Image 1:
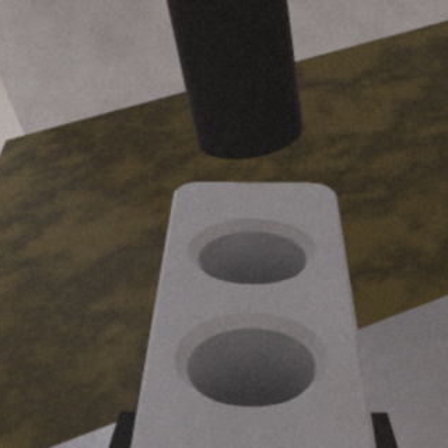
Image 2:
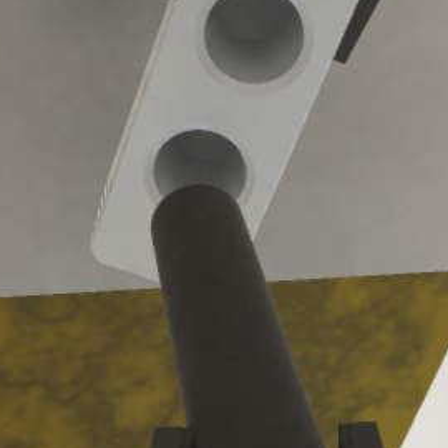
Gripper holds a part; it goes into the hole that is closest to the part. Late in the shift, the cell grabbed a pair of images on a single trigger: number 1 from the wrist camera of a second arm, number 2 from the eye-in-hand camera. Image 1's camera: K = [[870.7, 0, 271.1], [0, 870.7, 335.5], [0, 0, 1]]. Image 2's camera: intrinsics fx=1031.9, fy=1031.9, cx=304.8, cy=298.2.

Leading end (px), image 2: (197, 226)
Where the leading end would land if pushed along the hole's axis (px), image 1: (249, 249)
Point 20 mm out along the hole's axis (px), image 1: (252, 155)
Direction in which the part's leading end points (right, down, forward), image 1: [0.14, 0.76, 0.63]
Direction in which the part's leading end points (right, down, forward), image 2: [-0.21, -0.52, 0.83]
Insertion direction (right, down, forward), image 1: [-0.02, 0.81, 0.59]
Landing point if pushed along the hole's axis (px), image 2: (202, 177)
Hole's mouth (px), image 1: (252, 249)
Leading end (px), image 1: (249, 132)
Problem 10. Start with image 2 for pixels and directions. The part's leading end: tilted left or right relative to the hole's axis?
Left
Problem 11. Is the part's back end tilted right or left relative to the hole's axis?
Right
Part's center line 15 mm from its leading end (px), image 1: (236, 52)
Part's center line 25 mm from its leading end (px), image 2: (213, 287)
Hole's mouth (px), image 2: (199, 176)
